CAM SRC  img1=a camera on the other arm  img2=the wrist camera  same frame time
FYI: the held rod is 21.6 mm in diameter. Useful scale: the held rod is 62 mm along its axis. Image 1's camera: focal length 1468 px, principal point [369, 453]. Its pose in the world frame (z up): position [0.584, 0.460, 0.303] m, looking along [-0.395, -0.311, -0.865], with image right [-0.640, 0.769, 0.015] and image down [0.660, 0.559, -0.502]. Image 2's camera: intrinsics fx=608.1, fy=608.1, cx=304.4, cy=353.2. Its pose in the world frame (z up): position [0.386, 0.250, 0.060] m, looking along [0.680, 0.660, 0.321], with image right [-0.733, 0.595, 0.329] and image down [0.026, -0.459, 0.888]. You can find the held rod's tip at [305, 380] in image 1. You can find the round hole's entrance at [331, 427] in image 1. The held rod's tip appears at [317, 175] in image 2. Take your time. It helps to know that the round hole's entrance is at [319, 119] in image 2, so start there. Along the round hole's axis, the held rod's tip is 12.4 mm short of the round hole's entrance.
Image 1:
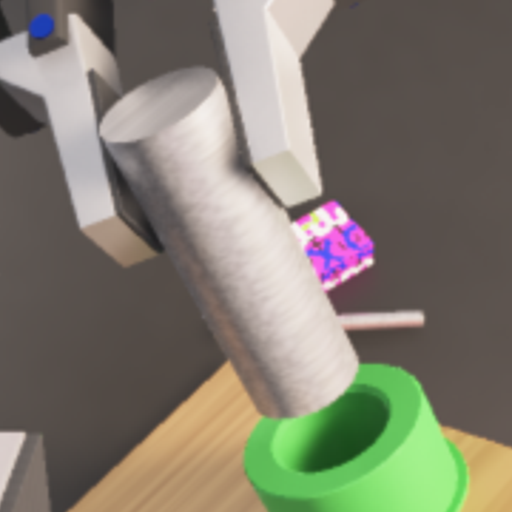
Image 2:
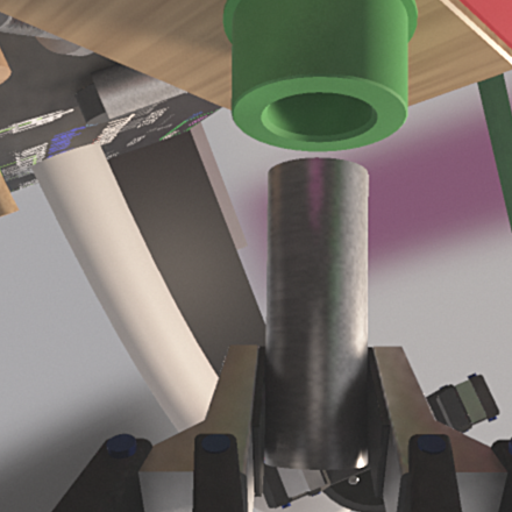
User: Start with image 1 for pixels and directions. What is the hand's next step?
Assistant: It's lined up and straight, so slide it straight in.
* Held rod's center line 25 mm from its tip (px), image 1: [250, 277]
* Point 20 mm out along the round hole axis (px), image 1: [290, 350]
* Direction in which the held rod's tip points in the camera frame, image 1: [0.37, 0.71, 0.60]
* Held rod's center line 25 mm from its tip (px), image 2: [316, 290]
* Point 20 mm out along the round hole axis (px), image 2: [318, 210]
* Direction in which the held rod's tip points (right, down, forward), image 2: [0.01, -1.00, 0.04]
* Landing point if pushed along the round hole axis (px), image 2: [318, 119]
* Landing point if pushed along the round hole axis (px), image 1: [329, 427]
